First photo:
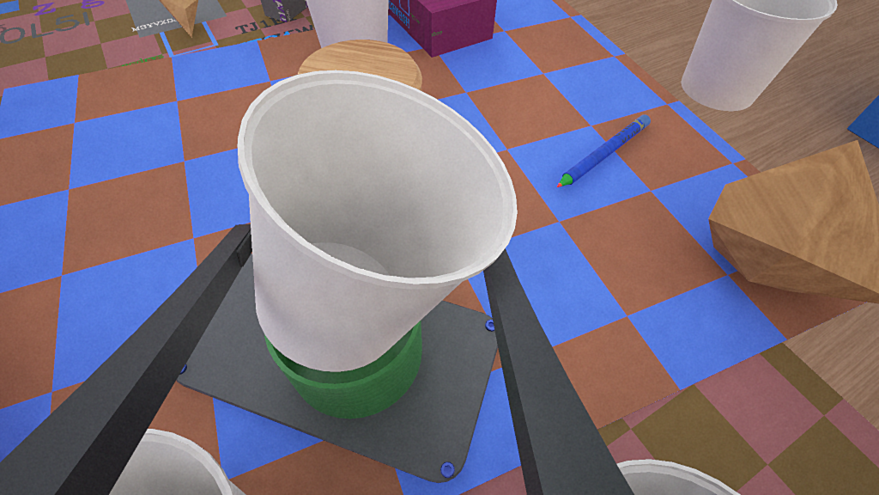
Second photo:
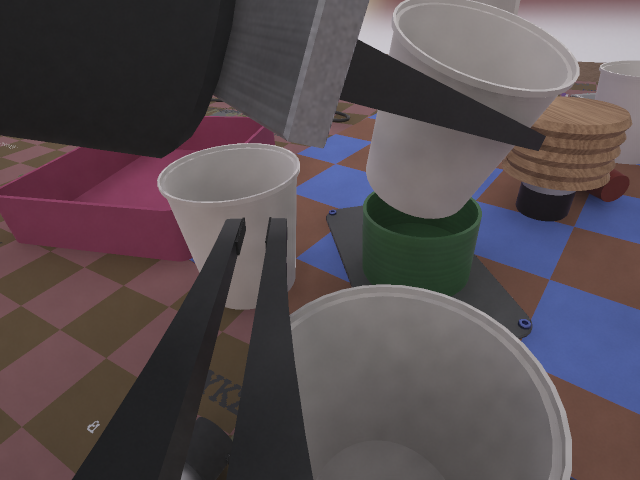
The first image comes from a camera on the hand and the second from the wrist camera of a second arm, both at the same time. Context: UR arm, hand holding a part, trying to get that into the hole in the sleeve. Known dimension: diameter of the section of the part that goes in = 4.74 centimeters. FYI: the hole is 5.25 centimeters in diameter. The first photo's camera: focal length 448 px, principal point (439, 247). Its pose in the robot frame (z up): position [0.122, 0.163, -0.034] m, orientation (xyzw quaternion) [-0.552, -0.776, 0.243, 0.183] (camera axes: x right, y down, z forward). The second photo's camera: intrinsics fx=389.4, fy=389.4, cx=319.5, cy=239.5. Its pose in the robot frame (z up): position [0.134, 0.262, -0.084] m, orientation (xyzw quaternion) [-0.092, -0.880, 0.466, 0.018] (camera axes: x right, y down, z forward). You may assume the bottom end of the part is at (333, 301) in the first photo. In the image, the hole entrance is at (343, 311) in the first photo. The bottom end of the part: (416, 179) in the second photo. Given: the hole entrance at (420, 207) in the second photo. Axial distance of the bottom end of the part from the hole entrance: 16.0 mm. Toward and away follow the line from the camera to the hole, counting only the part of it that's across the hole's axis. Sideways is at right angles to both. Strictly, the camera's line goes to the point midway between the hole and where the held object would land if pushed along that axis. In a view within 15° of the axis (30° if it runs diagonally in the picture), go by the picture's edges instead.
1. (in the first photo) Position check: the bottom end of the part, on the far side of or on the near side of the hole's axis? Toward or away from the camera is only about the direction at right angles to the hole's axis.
Near side

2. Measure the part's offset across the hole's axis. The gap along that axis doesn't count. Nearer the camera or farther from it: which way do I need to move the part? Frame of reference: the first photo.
Farther from it.

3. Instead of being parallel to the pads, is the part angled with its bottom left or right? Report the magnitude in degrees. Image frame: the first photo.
Left, 21°

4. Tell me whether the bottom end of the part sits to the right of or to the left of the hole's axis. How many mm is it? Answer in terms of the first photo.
Left, 1.8 mm

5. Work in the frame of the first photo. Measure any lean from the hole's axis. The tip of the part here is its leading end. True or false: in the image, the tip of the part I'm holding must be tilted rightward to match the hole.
True
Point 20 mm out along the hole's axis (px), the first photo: (333, 283)
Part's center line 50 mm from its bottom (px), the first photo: (375, 202)
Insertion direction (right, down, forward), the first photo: [-0.02, 0.58, 0.81]
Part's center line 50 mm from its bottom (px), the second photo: (466, 76)
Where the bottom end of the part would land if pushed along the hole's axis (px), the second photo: (413, 209)
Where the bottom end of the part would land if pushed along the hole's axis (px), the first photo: (341, 322)

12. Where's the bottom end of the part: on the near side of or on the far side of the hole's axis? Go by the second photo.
Near side

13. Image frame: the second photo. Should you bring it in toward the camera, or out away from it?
Out away from it
